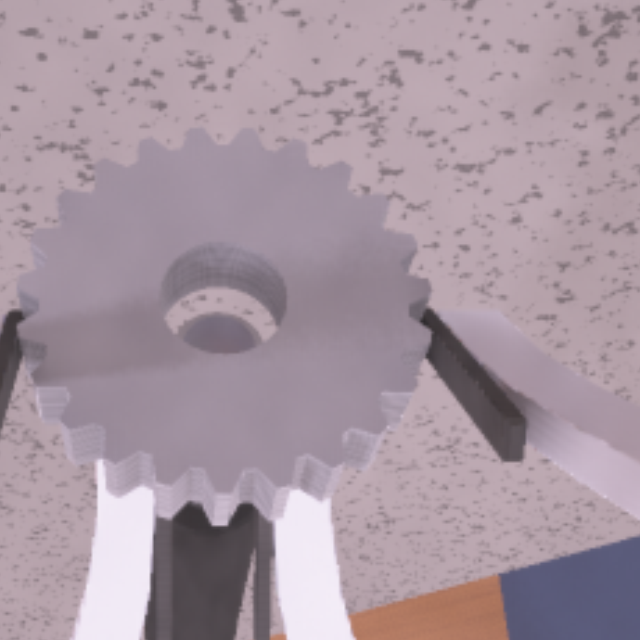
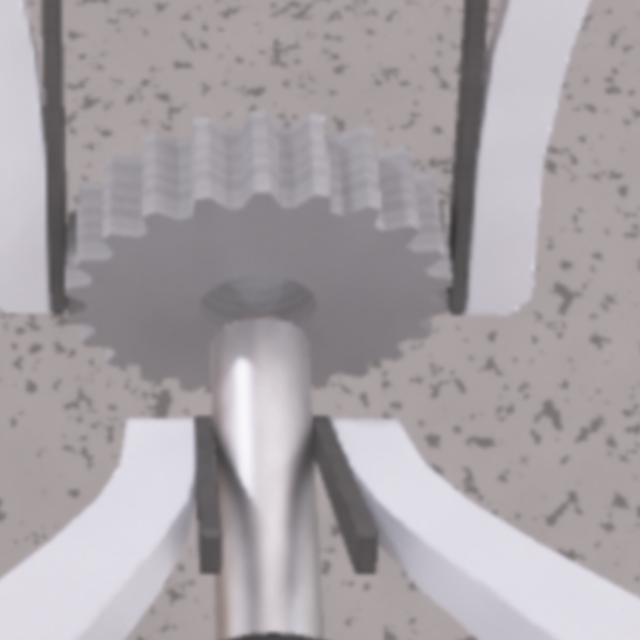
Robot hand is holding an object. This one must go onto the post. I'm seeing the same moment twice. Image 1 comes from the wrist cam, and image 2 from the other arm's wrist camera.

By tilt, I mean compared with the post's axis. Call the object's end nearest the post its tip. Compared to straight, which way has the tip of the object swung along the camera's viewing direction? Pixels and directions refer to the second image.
Away from the camera

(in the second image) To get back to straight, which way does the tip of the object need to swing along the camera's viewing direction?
Toward the camera

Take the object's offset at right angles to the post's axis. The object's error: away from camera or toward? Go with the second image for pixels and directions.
Toward the camera.

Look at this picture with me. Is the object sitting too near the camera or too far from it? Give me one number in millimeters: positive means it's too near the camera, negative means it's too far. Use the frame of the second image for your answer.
+0.7 mm

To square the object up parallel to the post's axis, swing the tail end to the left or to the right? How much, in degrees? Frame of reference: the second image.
0°

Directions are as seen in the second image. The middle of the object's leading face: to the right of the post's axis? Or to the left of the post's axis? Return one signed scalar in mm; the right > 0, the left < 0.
-0.1
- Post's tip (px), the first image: (218, 348)
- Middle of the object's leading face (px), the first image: (219, 339)
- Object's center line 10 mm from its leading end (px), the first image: (223, 298)
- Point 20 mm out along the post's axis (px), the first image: (228, 257)
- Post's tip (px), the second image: (259, 335)
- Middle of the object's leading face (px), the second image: (257, 308)
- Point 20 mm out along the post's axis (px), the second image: (254, 198)
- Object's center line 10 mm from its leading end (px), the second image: (254, 236)
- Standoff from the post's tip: 3.4 mm
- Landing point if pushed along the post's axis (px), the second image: (258, 332)
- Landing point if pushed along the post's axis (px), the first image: (217, 353)
